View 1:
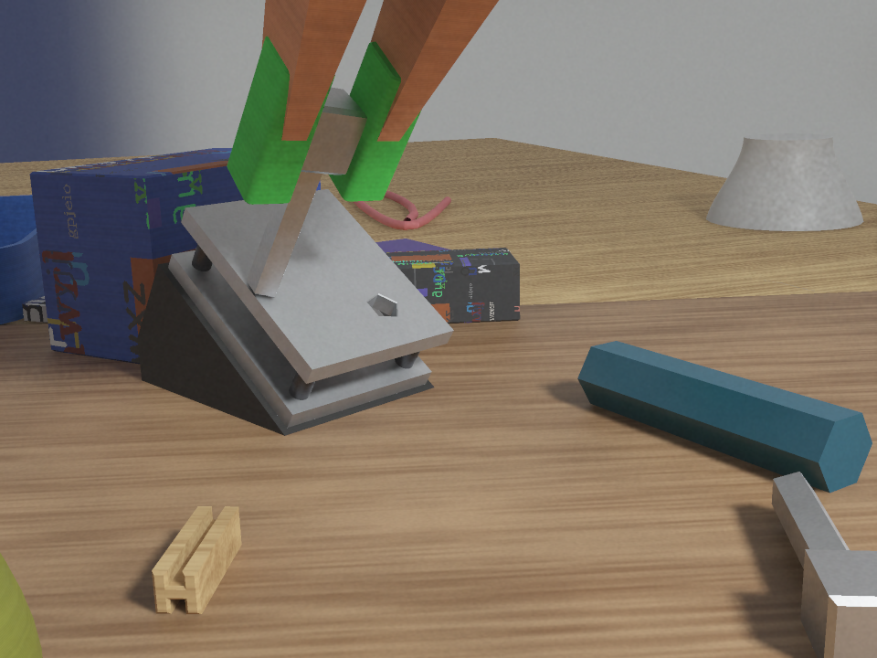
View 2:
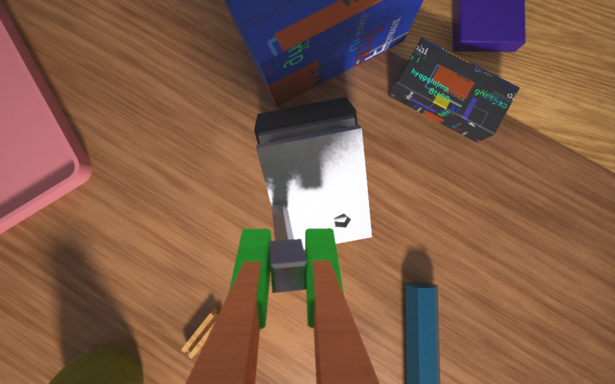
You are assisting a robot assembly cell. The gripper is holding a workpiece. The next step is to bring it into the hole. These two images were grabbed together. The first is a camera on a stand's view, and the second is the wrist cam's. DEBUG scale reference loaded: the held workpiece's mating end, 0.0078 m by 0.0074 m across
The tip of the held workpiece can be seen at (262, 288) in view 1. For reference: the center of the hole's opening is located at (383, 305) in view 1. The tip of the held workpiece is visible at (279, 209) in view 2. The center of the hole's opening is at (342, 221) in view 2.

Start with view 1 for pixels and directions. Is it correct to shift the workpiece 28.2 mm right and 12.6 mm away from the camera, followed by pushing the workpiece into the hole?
Not yet. Tilt the workpiece's back end 7° toward the camera, pivoting on its tip. Turn it 10° counterclockwise, as seen from its back end. Then make that move, and guide it straight in.
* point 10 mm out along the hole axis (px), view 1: (397, 275)
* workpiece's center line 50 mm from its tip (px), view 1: (334, 97)
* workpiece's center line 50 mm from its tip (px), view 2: (289, 279)
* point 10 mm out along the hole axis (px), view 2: (345, 233)
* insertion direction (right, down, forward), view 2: [-0.07, -0.49, 0.87]
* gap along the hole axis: 0.6 mm
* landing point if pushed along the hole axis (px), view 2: (279, 209)
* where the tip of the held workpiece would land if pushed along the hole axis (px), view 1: (262, 290)
